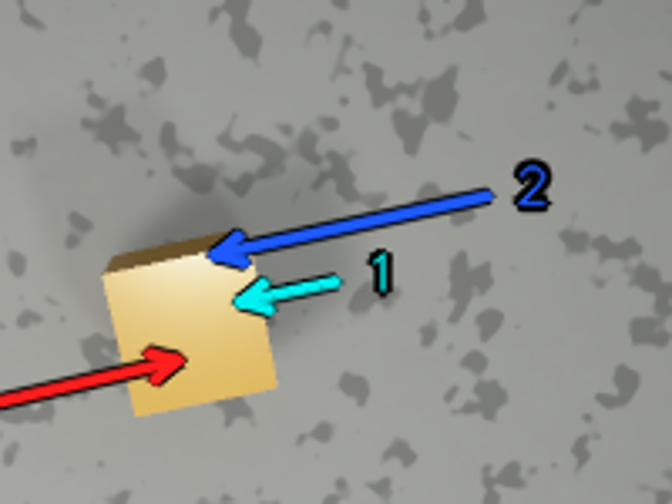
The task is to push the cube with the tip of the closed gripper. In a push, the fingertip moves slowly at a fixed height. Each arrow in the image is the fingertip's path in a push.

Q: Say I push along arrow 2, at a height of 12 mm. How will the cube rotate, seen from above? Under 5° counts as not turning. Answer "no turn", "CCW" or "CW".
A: CCW
